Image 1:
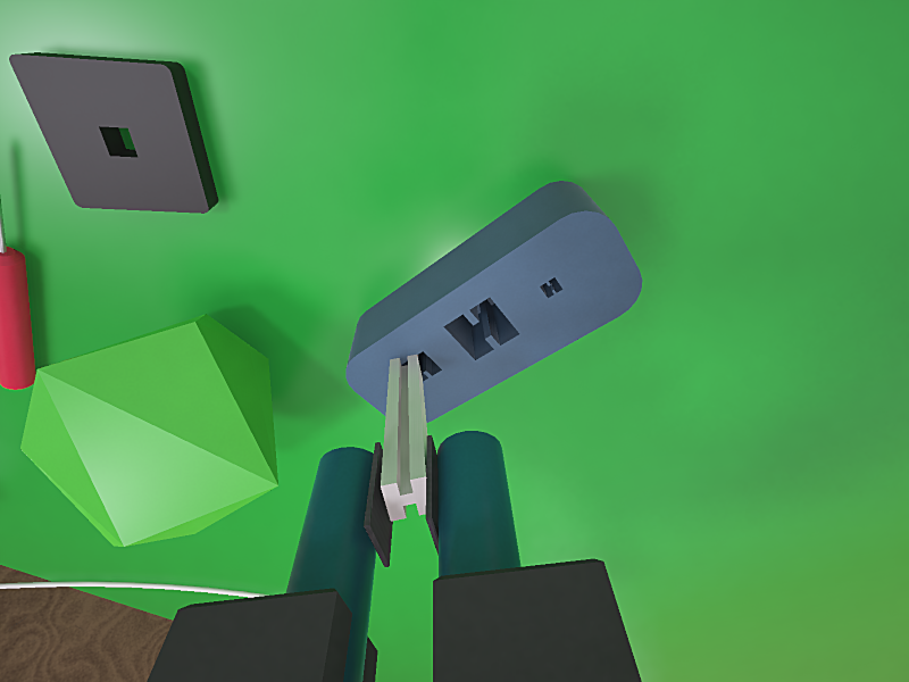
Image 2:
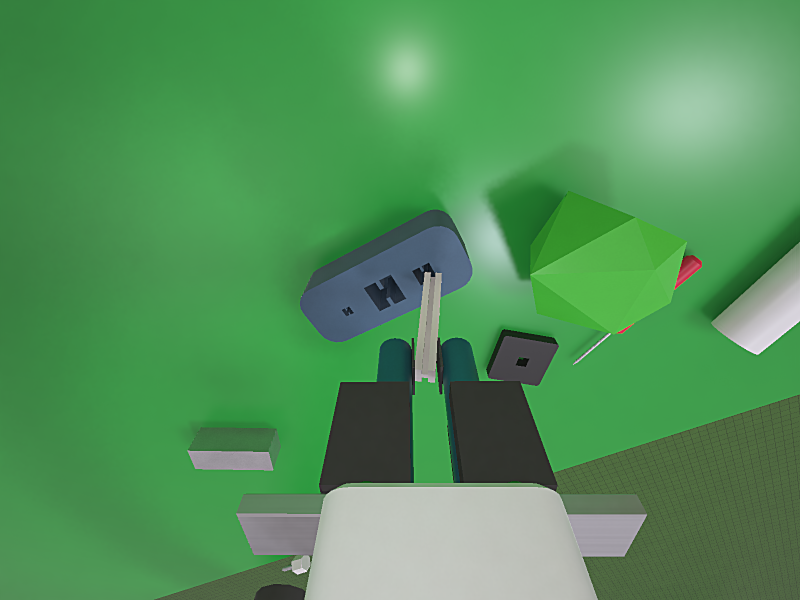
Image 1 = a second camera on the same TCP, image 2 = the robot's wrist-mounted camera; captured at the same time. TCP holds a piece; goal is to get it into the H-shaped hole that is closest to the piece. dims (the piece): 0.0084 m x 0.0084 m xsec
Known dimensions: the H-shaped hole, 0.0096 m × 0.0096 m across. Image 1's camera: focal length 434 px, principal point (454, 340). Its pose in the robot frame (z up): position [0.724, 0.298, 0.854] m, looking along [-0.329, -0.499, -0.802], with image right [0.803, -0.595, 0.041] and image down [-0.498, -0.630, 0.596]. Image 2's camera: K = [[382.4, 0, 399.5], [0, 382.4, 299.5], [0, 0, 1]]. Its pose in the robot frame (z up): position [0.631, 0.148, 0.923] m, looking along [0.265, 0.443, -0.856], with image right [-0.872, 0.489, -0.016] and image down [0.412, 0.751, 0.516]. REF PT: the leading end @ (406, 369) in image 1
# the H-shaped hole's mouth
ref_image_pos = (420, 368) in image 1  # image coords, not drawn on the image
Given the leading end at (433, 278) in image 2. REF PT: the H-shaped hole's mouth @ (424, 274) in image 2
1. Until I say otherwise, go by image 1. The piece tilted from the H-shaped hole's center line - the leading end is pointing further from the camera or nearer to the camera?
further
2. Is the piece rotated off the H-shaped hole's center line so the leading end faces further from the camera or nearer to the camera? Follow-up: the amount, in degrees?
16° further
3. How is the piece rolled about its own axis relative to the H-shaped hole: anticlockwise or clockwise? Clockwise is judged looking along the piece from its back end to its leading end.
clockwise
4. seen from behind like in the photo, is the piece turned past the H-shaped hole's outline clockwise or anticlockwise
clockwise
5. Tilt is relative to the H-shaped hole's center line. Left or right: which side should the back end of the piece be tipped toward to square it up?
Left
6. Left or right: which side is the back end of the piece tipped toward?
Right
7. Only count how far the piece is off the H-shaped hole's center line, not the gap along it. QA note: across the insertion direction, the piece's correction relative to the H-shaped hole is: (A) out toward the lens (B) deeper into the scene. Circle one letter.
B
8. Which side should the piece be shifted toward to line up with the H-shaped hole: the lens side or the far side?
the far side
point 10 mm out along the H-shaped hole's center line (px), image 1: (420, 390)
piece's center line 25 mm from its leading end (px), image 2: (429, 315)
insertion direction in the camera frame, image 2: [0.02, -0.52, 0.86]
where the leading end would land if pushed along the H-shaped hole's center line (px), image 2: (432, 277)
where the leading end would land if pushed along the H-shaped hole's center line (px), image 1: (406, 365)
